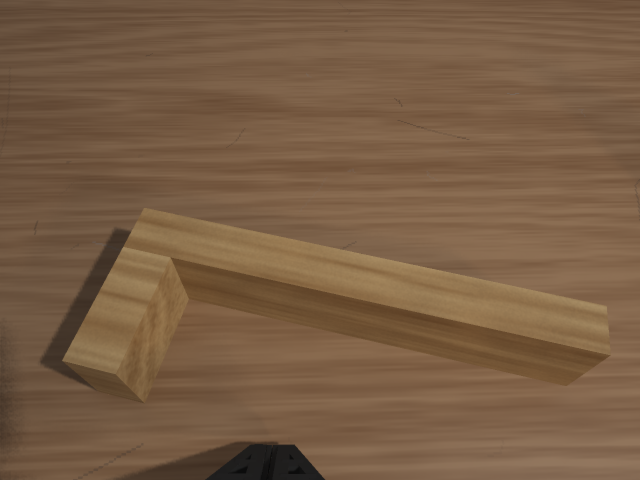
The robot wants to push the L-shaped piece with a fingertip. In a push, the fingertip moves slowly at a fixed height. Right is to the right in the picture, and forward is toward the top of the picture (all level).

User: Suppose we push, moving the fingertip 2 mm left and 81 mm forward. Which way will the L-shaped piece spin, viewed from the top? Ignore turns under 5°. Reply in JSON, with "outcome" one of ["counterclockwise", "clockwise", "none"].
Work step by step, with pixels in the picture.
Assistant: The push goes from (272, 451) to (279, 216).
In the picture, it goes mostly up.
The center of mass is at (311, 302). Projected to the push's height, it's at (311, 312).
The push's line passes left of the center of mass.
Pushing up, left of the center of mass, turns it clockwise.
Answer: {"outcome": "clockwise"}

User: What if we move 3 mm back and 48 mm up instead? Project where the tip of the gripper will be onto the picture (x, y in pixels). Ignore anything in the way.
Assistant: (258, 421)
